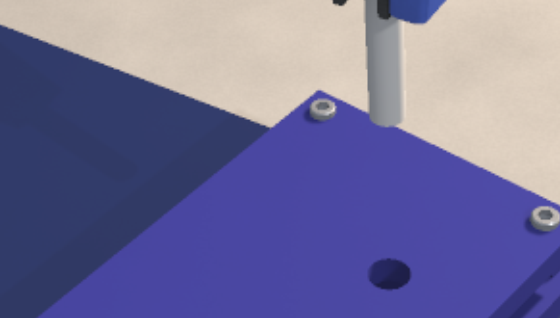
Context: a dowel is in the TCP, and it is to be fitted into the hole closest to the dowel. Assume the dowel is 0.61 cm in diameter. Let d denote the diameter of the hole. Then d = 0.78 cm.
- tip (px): (387, 114)
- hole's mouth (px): (389, 274)
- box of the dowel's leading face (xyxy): [369, 103, 406, 126]
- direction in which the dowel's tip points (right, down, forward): [0.14, 0.77, 0.62]
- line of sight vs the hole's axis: 44°
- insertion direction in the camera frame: [0.13, 0.77, 0.63]
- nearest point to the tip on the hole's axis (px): (386, 117)
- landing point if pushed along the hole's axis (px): (390, 271)

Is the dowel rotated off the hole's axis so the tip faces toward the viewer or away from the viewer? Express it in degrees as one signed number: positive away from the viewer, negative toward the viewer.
0

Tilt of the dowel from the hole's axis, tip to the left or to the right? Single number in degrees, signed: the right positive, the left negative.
1
